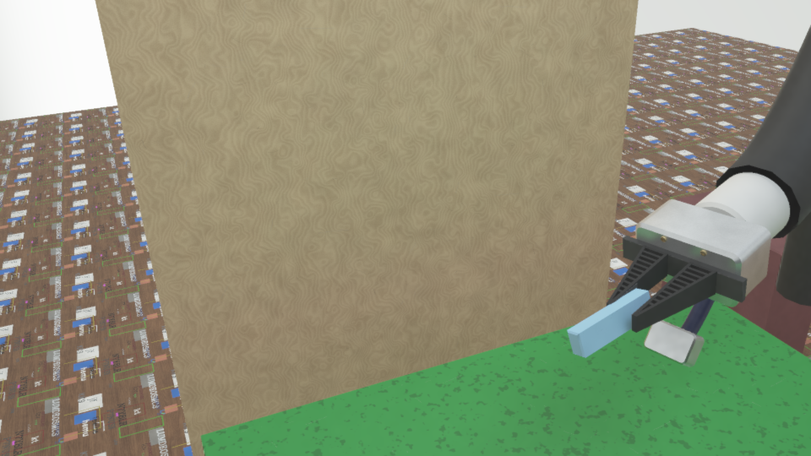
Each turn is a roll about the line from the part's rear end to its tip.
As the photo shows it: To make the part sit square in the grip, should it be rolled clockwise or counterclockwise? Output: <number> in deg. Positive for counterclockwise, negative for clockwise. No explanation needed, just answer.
-17
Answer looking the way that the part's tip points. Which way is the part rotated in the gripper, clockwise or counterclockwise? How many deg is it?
Clockwise, 17°
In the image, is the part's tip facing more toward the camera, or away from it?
Toward
